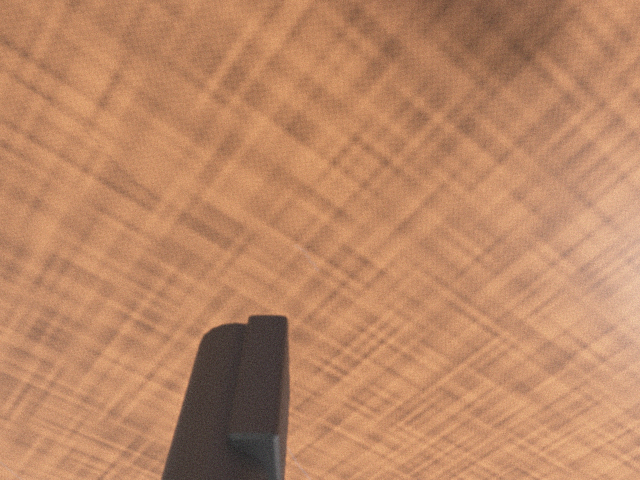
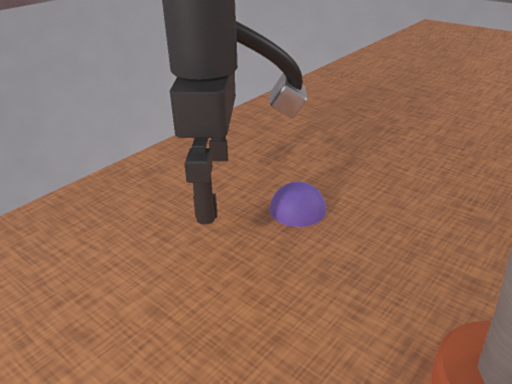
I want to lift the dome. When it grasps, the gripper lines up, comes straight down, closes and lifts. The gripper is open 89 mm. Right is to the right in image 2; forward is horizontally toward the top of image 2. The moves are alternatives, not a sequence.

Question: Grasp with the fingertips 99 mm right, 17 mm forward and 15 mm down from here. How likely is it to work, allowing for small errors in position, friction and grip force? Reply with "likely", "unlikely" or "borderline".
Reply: unlikely

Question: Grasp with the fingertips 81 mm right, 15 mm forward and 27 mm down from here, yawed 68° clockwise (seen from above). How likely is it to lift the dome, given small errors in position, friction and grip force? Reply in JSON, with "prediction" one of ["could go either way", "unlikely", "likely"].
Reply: {"prediction": "could go either way"}
